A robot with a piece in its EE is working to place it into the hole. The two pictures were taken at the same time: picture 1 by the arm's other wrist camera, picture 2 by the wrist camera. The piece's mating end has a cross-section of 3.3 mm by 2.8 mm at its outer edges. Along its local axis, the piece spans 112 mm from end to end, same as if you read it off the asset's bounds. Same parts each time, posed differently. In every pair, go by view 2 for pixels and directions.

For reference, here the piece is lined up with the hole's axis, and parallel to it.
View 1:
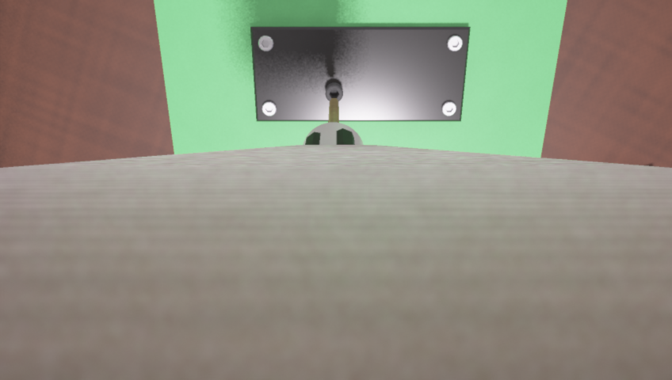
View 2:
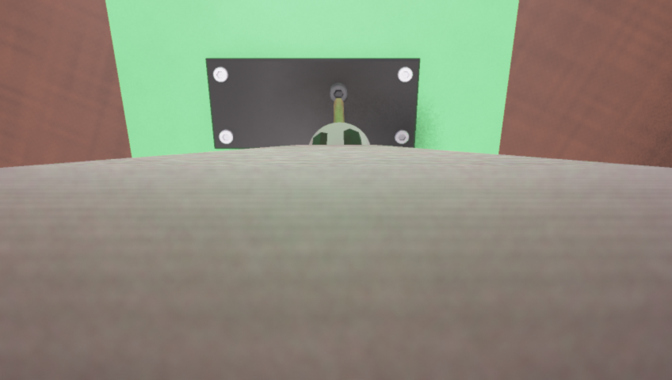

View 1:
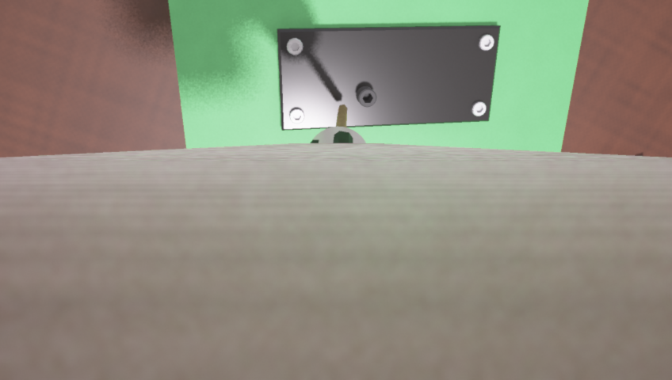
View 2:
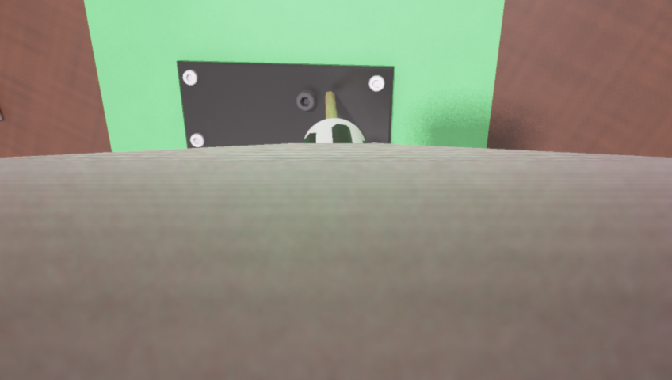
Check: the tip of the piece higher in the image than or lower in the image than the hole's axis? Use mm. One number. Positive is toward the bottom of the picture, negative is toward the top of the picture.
-3
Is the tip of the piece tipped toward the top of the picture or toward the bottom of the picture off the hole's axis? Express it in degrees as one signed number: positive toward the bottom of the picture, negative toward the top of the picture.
-1.3
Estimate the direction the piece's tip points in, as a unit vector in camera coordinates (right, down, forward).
[-0.03, -0.41, 0.91]

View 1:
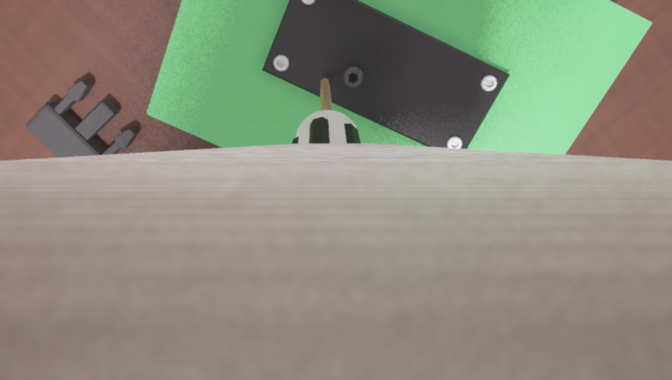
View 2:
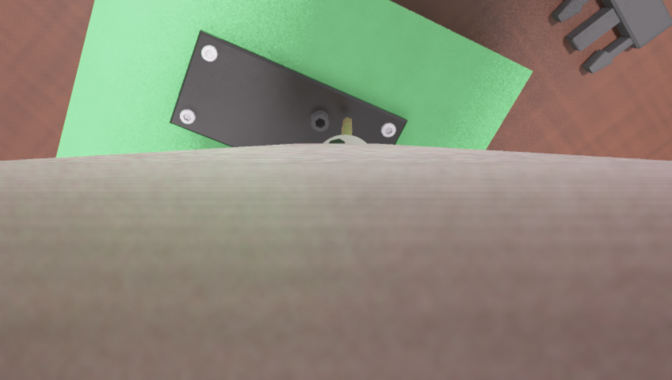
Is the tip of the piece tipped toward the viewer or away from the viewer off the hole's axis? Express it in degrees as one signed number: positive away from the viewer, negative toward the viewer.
+6.4
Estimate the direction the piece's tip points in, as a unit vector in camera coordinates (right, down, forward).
[0.03, -0.33, 0.94]

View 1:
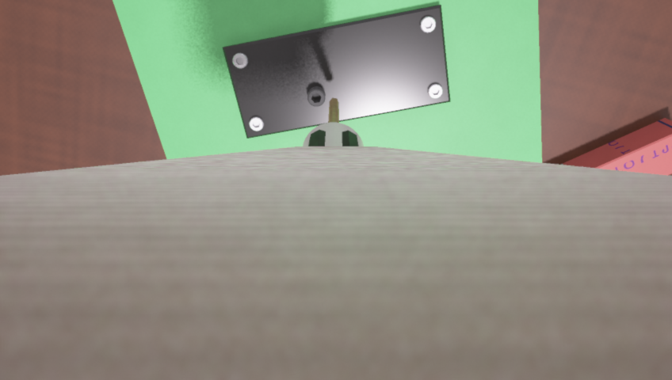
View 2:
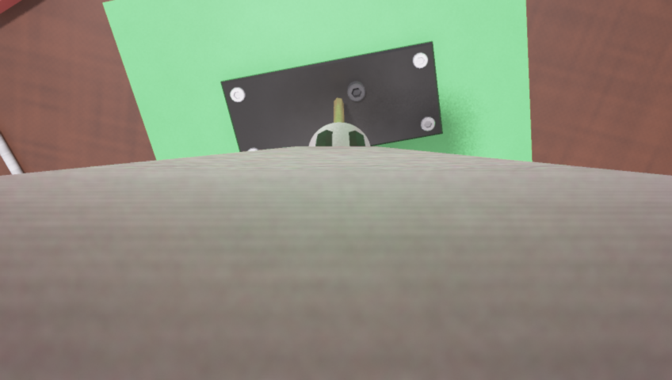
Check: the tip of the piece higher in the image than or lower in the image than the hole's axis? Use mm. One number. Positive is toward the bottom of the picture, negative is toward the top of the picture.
+1
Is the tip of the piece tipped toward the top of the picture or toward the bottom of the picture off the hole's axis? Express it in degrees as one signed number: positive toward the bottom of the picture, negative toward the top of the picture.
-0.4
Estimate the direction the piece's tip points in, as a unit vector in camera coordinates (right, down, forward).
[0.00, -0.39, 0.92]

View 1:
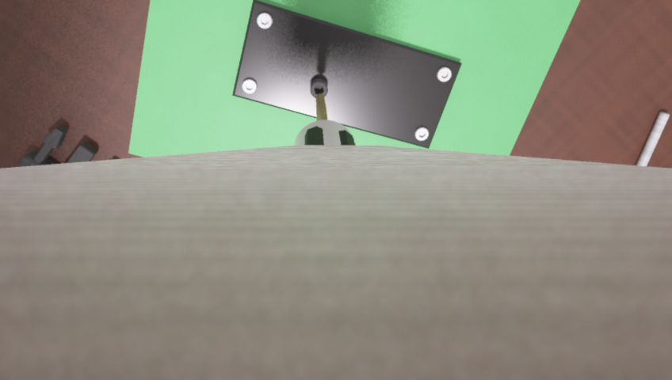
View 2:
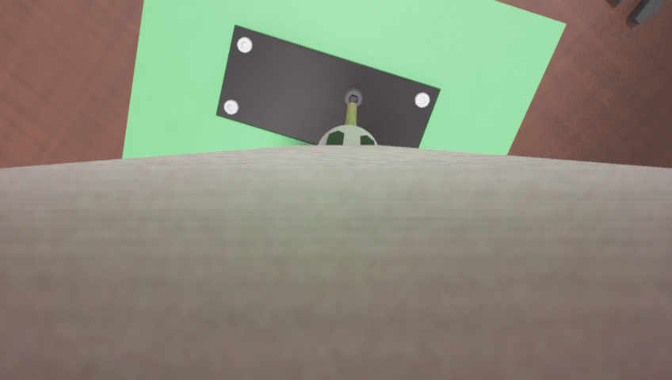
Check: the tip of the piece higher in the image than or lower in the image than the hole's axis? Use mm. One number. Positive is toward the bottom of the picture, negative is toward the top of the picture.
0
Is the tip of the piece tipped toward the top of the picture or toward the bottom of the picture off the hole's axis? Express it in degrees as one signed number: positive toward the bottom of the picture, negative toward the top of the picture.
-0.1
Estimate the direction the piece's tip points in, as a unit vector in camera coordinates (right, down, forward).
[0.05, -0.38, 0.92]
